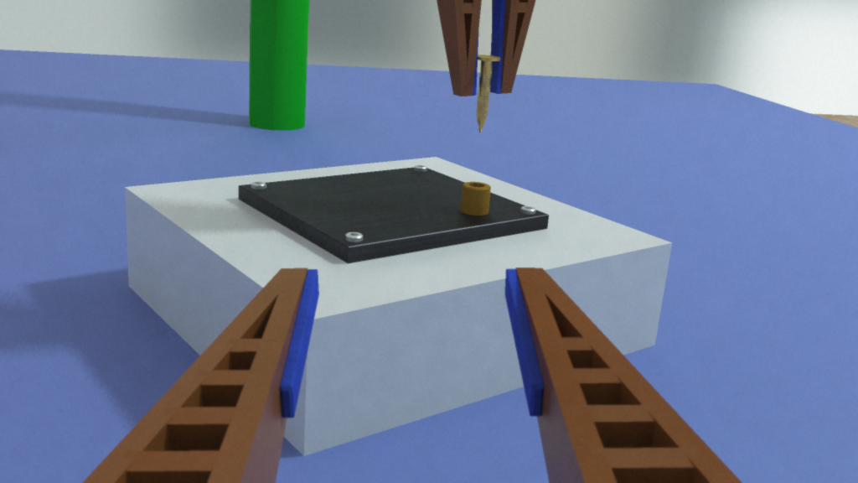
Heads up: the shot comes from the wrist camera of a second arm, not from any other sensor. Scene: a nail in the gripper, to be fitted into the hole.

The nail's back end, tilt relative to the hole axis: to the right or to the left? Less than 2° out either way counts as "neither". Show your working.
Leading end at [480, 132]
20 mm back along its center line: [485, 75]
If it were straight, that would be at [485, 75]
The difference has a component of 0.0 px to the left
At about 2.89 px/mm, that's 0.0 / 2.89 = 0.0 mm
Its back end leans asin(0.0 / 20) = 0° that way
So: neither

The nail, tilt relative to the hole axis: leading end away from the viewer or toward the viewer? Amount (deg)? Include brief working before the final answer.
If it were straight, the nail would be seen about 79° from end-on
It's seen about 79° from end-on
Its back end leans 79 - 79 = 0°
So: 0°
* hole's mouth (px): [476, 185]
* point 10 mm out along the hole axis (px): [479, 157]
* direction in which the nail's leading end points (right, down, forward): [-0.07, 0.95, 0.31]
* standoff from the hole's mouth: 19.3 mm
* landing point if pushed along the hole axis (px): [475, 185]
